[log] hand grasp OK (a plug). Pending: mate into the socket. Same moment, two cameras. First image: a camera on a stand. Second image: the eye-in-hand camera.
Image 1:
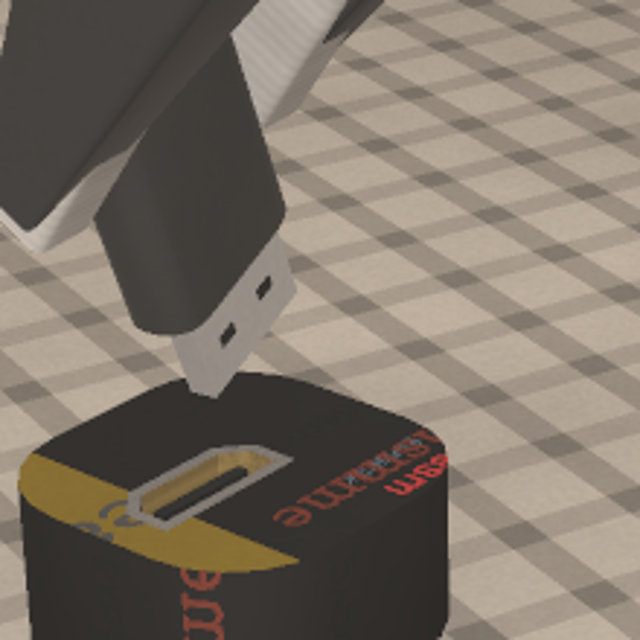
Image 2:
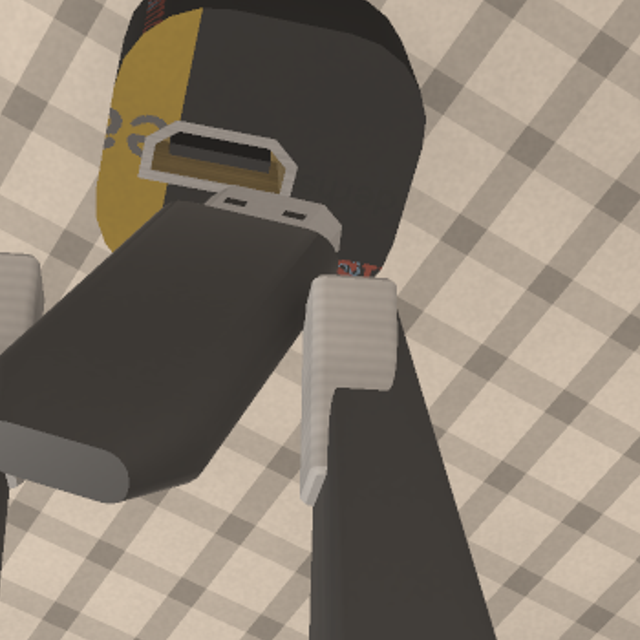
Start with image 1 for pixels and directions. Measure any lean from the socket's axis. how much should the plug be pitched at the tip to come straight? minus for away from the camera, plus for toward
+16.8°
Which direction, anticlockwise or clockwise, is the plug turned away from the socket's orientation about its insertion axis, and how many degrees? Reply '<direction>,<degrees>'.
anticlockwise,7.4
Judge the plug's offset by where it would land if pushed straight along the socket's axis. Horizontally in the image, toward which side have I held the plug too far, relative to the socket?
The right.
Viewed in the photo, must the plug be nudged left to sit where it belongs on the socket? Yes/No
Yes
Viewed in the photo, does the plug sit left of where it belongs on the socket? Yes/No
No
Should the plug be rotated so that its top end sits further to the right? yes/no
yes
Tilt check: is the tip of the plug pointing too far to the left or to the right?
right
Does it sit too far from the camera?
Yes.
